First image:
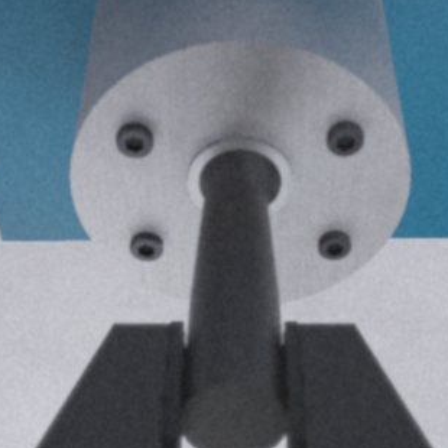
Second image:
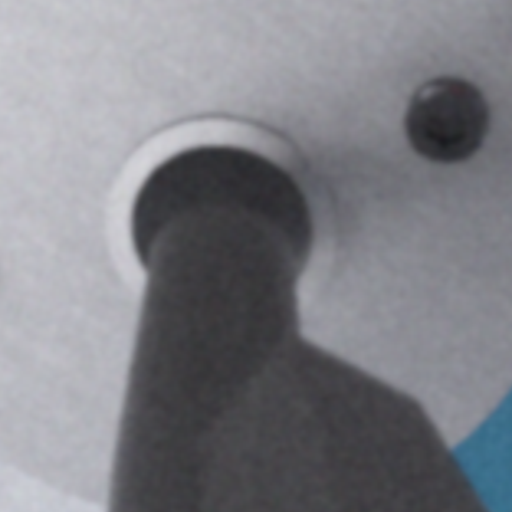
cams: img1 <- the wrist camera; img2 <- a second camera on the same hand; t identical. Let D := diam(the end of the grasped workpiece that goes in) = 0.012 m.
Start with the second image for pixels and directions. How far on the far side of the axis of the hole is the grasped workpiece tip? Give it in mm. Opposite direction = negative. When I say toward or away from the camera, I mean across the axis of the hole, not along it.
-0.5

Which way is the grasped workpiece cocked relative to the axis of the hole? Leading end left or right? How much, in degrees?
Left, 8°

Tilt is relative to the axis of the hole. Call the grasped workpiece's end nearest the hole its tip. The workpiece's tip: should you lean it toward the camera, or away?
away

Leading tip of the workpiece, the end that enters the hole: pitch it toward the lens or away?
Away
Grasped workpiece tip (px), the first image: (235, 206)
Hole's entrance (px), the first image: (240, 183)
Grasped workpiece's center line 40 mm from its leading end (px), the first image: (234, 390)
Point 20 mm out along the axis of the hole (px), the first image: (240, 274)
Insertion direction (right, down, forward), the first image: [0.00, -0.79, 0.62]
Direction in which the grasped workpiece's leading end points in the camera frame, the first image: [0.01, -0.69, 0.72]
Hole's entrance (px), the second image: (221, 231)
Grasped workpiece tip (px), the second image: (221, 268)
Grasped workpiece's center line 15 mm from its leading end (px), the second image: (216, 392)
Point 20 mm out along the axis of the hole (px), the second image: (175, 370)
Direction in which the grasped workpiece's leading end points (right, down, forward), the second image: [0.03, -0.65, 0.76]
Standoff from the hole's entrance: 6.1 mm
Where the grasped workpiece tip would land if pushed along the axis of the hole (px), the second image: (233, 228)
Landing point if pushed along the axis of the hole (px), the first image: (235, 179)
